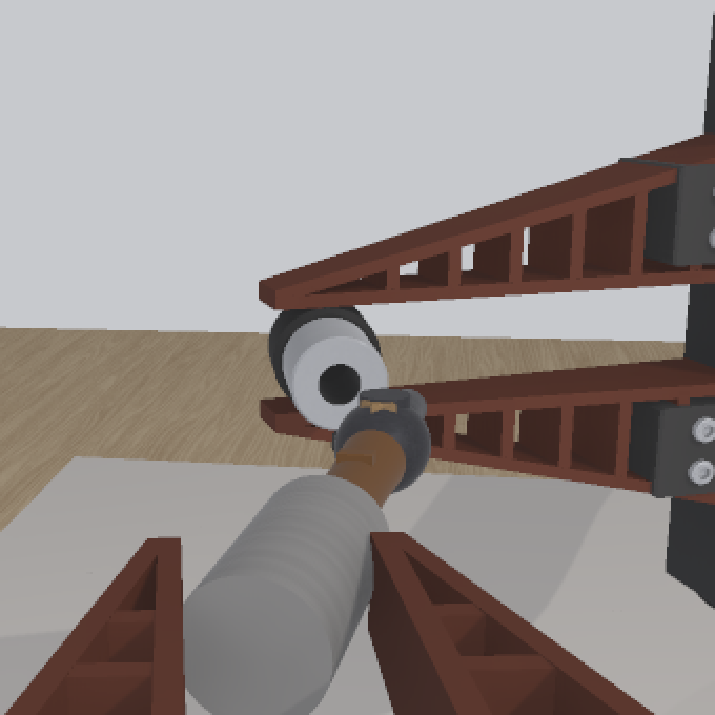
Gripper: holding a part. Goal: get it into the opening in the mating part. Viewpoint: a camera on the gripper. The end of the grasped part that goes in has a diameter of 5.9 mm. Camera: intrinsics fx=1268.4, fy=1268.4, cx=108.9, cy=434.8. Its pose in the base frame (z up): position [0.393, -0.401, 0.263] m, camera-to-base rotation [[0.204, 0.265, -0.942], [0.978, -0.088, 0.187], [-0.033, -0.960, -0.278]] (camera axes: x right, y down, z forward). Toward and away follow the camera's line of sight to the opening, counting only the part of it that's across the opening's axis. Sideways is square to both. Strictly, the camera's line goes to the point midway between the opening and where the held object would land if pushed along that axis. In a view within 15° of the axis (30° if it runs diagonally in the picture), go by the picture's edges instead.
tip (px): [407, 407]
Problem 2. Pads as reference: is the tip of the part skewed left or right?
right
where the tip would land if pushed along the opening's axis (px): [394, 388]
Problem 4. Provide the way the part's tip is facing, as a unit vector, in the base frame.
[-0.84, 0.54, -0.02]
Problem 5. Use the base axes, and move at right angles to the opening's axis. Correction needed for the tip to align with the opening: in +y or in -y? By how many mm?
-y, 8 mm
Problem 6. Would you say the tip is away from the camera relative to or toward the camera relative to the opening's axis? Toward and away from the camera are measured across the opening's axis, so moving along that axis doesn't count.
away
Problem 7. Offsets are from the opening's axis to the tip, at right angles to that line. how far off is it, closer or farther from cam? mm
farther, 5 mm
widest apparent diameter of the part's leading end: 40 px
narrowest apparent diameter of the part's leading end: 38 px
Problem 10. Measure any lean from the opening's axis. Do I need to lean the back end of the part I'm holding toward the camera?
No.
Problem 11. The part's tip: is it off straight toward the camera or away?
Away, by 11°.
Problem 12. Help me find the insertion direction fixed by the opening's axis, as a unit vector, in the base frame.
[-0.97, 0.25, 0.01]
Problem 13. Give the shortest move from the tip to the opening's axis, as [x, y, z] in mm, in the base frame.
[-2.2, -8.4, 0.8]
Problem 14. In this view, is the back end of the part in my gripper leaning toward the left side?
Yes
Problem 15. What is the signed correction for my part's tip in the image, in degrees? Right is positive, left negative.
-15°
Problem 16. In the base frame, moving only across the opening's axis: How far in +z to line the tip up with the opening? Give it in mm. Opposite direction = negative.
1
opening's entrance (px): [339, 384]
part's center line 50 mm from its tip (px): [343, 508]
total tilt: 18°
